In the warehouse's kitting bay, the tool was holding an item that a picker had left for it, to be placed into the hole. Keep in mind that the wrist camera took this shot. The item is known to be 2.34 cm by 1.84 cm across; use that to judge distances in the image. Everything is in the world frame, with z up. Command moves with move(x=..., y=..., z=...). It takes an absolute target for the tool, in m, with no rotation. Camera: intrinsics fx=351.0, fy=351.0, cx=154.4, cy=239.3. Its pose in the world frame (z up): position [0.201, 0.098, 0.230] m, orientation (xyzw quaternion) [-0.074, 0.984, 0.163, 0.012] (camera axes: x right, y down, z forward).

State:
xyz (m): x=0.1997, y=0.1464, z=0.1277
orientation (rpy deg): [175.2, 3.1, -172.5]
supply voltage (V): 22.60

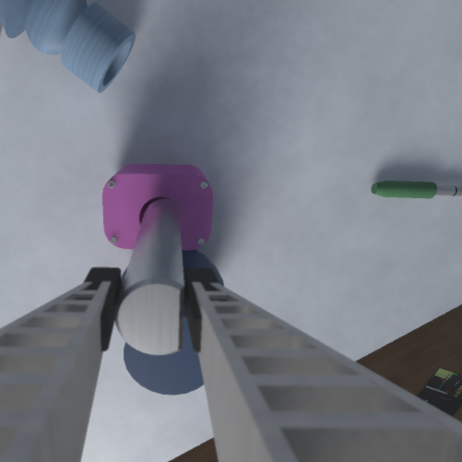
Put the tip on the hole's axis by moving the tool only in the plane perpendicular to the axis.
move(x=0.2021, y=0.1474, z=0.1277)
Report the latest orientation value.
[175.2, 3.1, -172.5]
